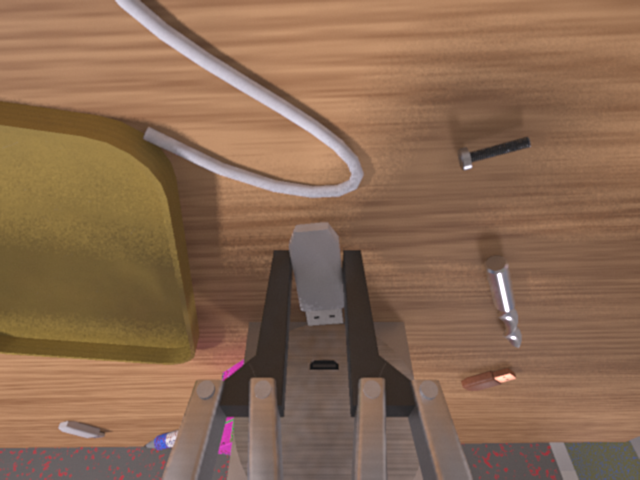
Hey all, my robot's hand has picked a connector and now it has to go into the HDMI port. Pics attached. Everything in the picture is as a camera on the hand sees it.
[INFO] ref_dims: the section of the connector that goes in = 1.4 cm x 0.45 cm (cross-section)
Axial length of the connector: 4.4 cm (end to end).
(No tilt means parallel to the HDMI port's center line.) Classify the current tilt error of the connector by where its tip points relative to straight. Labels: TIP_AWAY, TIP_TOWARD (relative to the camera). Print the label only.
TIP_TOWARD
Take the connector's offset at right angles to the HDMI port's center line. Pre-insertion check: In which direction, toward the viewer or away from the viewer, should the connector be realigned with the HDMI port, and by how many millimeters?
Toward the viewer, 1 mm
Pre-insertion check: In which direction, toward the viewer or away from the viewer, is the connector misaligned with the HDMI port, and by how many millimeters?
Away from the viewer, 1 mm
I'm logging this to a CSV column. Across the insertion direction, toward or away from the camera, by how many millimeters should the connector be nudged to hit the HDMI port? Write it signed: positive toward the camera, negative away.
1
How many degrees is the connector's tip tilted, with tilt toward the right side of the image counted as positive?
8°
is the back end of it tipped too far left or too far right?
left
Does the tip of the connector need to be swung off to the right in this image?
No.
